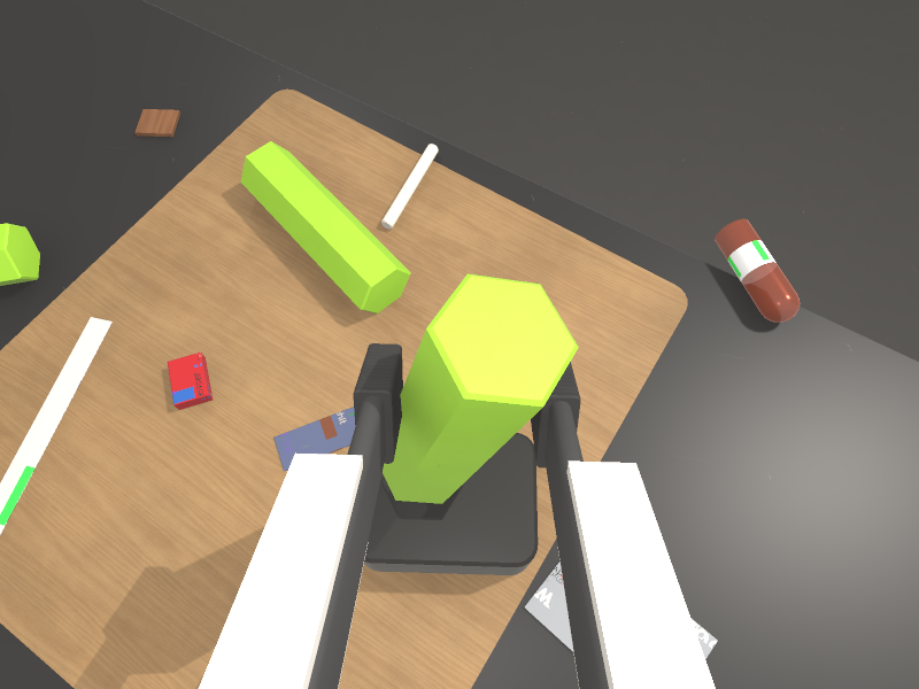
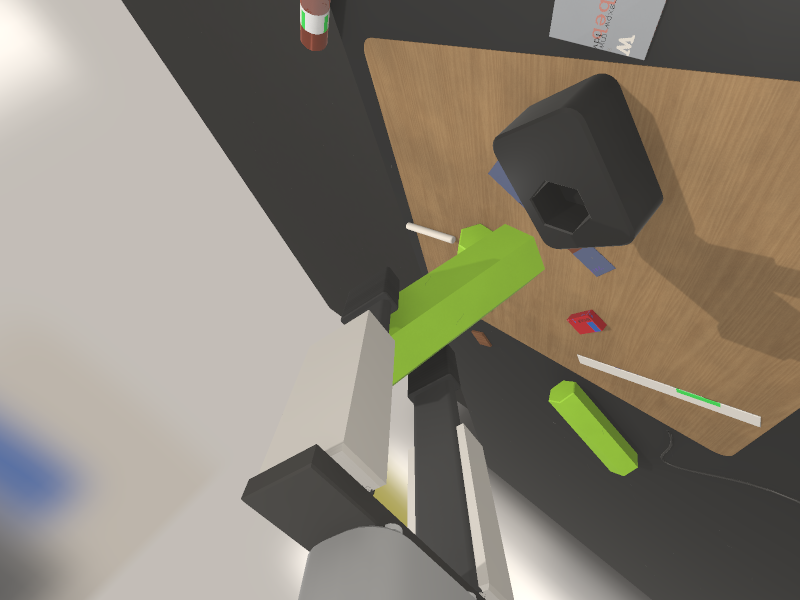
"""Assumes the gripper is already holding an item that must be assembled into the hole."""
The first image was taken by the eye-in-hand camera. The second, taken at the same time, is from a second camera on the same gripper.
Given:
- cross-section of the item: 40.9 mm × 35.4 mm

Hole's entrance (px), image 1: [422, 482]
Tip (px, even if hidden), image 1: [421, 462]
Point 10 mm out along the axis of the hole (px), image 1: [421, 477]
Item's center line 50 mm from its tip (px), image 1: [442, 431]
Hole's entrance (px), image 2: [559, 208]
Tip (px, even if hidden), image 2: [517, 253]
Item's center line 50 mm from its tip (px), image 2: [459, 294]
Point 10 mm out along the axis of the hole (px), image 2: [550, 218]
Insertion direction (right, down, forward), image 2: [0.67, -0.68, 0.31]
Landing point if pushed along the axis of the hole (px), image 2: [561, 205]
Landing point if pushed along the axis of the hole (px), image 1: [426, 488]

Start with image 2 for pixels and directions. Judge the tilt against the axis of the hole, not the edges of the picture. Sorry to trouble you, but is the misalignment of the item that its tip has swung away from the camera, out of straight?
Yes

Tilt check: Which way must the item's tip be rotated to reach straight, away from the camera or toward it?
The tip must be rotated 7° toward the camera.

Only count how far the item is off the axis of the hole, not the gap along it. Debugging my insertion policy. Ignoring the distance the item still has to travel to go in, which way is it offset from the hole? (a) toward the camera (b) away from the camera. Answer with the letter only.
a

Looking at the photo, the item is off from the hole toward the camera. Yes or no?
Yes

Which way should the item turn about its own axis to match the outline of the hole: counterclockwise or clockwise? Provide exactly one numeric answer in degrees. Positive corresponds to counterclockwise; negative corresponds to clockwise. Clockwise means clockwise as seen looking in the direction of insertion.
0

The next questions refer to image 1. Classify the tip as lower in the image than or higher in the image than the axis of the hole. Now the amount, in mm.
Lower, 2.9 mm
